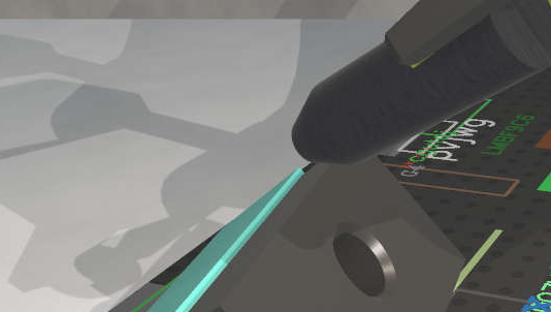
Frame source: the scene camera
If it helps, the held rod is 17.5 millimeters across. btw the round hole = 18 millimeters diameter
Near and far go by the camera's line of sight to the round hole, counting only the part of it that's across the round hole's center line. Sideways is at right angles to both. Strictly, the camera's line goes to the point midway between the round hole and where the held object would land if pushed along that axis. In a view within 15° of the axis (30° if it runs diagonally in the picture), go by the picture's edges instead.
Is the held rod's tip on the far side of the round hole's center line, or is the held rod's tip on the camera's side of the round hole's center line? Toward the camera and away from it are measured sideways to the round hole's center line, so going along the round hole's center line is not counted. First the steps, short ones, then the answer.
Tip at (311, 140), round hole at (365, 260)
Gap along the axis ≈ 22.8 mm
Pushed straight in, it lands at (238, 199)
Its miss has a component of 64.0 px towards the camera
Scale that way ≈ 2.36 px/mm
Offset = 64.0 / 2.36 = 27.1 mm
=> Camera's side
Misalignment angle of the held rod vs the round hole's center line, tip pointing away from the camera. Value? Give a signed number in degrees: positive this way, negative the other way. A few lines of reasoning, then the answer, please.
If it were straight, the held rod would be seen about 61° from end-on
It's seen about 43° from end-on
Its back end leans 61 - 43 = 18° towards the camera, so its tip points away from the camera
=> 18
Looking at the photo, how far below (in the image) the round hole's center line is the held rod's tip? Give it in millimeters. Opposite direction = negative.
-28.2
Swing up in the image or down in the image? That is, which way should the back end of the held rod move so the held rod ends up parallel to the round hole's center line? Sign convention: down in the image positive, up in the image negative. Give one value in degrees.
-8
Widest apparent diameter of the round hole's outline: 74 px
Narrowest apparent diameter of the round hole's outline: 37 px
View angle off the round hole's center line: 60 degrees
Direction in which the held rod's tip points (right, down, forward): [-0.67, 0.26, 0.70]
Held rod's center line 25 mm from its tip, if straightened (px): (400, 67)
